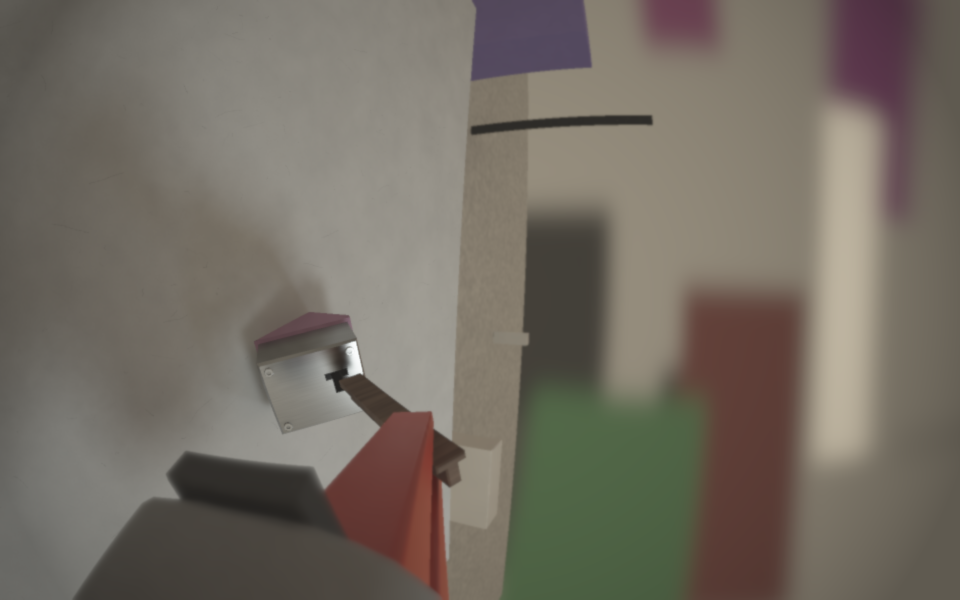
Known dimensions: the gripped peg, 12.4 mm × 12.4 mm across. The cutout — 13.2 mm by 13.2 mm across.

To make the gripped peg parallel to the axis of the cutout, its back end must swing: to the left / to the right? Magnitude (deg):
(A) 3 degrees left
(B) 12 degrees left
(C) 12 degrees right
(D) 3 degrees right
B
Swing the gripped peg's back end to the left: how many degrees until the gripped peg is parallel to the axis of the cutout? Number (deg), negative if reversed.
12
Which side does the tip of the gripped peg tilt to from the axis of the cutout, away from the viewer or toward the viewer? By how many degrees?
away, 1 degree
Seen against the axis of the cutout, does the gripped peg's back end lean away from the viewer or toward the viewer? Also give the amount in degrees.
toward, 1 degree
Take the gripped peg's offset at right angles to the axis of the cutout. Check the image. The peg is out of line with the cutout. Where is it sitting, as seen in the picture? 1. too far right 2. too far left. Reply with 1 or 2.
1
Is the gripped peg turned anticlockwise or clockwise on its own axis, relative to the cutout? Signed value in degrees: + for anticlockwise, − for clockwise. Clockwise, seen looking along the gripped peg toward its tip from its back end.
0
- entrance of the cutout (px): (338, 381)
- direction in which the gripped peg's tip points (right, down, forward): [-0.65, -0.15, 0.75]
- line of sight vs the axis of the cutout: 27 degrees
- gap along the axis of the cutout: 9 mm
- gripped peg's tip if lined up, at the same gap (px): (341, 389)
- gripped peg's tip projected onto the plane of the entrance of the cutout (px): (348, 379)
